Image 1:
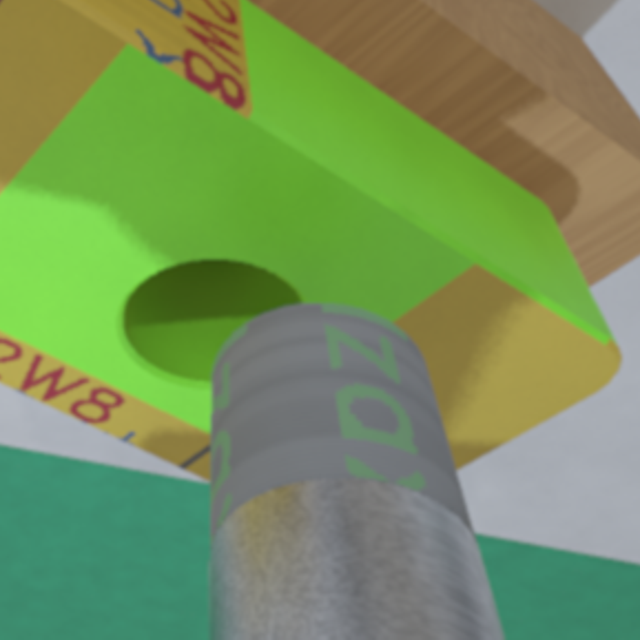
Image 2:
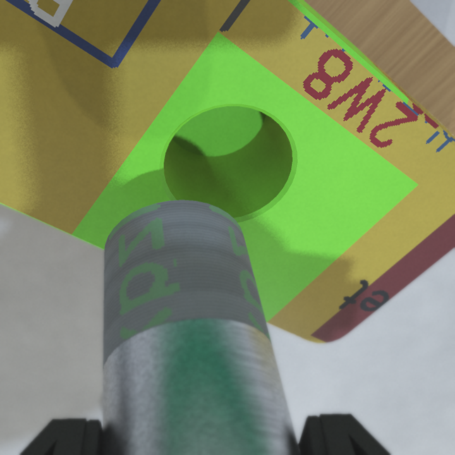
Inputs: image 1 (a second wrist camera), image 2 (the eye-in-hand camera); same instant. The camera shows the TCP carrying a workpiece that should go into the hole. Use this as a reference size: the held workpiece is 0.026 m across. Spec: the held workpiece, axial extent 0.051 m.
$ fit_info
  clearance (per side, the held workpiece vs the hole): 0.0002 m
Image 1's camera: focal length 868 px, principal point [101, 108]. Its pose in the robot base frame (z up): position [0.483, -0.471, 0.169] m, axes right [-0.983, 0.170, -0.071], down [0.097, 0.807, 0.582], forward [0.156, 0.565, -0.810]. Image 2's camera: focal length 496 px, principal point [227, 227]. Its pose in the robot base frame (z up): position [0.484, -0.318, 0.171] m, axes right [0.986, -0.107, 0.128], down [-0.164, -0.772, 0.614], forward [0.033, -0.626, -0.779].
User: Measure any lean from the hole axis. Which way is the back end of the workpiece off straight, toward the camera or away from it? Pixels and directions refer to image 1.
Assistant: Toward the camera, by 7°.
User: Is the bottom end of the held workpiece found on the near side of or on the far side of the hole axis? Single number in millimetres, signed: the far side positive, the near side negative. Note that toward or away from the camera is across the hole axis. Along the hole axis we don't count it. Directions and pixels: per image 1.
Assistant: -6.5
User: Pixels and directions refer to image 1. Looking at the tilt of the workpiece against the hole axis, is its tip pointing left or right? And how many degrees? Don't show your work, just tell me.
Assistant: 1 deg right
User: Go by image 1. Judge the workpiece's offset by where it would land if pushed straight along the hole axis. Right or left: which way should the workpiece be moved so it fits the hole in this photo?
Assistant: left
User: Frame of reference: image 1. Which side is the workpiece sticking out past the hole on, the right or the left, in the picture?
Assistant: right
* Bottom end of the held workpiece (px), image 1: [317, 382]
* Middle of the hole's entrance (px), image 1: [213, 328]
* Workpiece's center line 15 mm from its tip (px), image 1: [331, 486]
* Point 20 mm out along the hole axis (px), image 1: [219, 454]
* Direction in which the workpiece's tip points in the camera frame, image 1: [0.12, -0.47, 0.87]
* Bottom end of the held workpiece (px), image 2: [175, 250]
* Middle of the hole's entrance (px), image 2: [229, 169]
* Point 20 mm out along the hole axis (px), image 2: [244, 229]
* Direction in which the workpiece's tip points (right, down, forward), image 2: [-0.16, -0.70, 0.69]
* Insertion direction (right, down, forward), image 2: [-0.13, -0.61, 0.78]
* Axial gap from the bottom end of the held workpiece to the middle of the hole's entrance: 14.8 mm
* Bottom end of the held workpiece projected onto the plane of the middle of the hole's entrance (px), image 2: [172, 204]
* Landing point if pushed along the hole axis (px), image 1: [303, 292]
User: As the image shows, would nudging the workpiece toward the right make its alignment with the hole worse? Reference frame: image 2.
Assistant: No
